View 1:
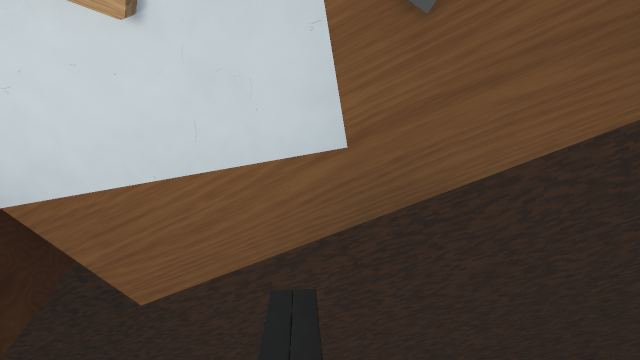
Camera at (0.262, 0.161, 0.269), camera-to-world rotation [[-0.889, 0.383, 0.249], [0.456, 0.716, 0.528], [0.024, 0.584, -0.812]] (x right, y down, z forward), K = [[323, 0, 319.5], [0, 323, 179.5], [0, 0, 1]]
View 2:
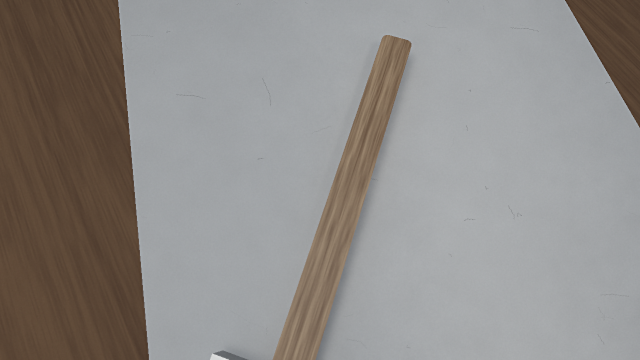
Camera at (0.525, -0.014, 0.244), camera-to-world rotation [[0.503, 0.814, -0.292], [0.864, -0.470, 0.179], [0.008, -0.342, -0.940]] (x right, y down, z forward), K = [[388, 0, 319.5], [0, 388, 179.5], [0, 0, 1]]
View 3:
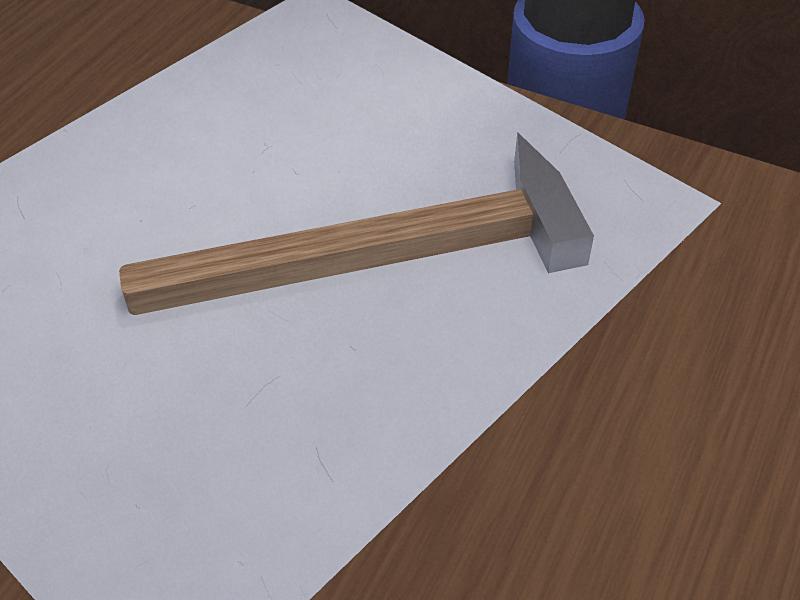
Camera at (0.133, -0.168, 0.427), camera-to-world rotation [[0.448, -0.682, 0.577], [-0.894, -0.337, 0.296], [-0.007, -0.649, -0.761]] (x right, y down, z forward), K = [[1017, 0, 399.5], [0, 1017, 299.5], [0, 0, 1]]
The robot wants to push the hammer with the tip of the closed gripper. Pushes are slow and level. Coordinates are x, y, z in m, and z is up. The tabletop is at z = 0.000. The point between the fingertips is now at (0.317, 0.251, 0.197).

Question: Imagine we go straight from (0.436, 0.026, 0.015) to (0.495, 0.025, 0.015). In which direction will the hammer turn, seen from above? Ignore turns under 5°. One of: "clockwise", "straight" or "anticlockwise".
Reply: clockwise
